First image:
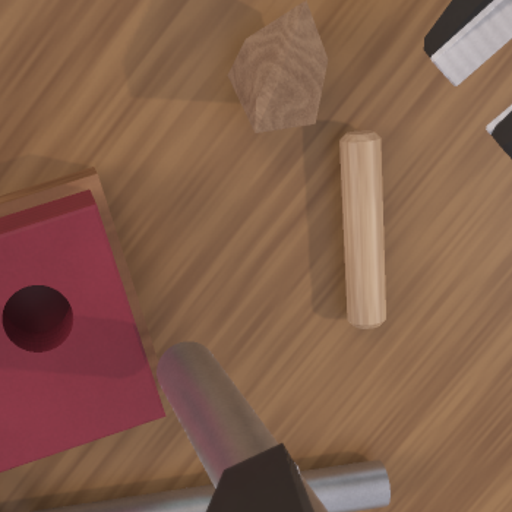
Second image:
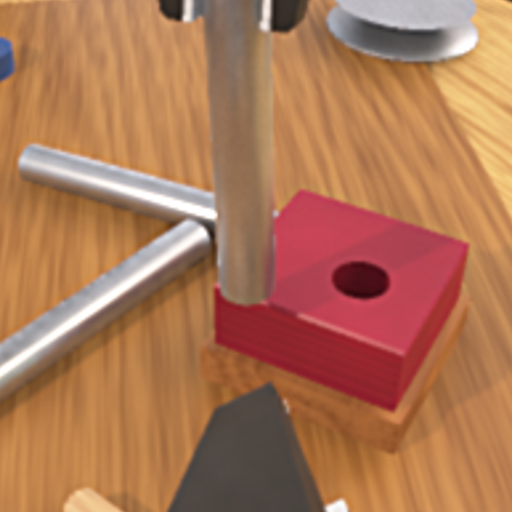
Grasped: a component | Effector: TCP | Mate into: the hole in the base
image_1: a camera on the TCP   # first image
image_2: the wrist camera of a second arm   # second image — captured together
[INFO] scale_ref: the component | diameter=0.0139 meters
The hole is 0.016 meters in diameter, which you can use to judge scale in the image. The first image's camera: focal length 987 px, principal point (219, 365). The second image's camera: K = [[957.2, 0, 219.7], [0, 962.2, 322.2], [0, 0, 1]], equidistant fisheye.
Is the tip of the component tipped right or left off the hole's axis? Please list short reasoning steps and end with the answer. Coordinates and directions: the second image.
Tip at (247, 285)
50 mm back along its center line: (240, 110)
If it were straight, that would be at (250, 106)
The difference has a component of 8.9 px left
At about 4.66 px/mm, that's 8.9 / 4.66 = 1.9 mm
Its rear end leans asin(1.9 / 50) = 2° that way, so its tip points right
Answer: Right
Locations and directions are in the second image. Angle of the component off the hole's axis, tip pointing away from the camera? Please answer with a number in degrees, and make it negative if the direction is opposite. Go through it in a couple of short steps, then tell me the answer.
If it were straight, the component would be seen about 50° from end-on
It's seen about 48° from end-on
Its rear end leans 50 - 48 = 2° towards the camera, so its tip points away from the camera
Answer: 2
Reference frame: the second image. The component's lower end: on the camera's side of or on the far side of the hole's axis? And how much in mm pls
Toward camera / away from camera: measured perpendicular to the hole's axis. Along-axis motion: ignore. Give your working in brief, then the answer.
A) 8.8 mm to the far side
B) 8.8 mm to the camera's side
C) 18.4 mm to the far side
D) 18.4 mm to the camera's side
The second image: tip at (247, 285), hole at (361, 279)
The first image: tip at (186, 370), hole at (38, 319)
Let g be the gap along the axis, d the offset away from the second image's camera, and s the offset to the right in the second image
s ≈ -28.9 mm
In the second image it looks -4.6 mm out along the axis: 0.78 g + 0.63 d + 0.05 s = -4.6
In the first image it looks 32.2 mm across the axis (right is positive): -0.79 d - 0.61 s = 32.2
Solving: g = 10.9 mm, d = -18.4 mm
Answer: D
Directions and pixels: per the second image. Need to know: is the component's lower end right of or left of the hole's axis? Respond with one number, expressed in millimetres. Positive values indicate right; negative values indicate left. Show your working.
Tip at (247, 285), hole at (361, 279)
Gap along the axis ≈ 10.6 mm
Pushed straight in, it lands at (247, 317)
Its miss has a component of 111.1 px left
Scale that way ≈ 3.84 px/mm
Offset = 111.1 / 3.84 = 28.9 mm
Answer: -28.9
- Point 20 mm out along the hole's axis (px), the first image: (40, 346)
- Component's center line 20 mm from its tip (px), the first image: (206, 402)
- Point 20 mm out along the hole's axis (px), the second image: (367, 219)
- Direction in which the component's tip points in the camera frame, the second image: [0.05, 0.72, 0.69]
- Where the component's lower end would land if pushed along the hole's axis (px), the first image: (179, 355)
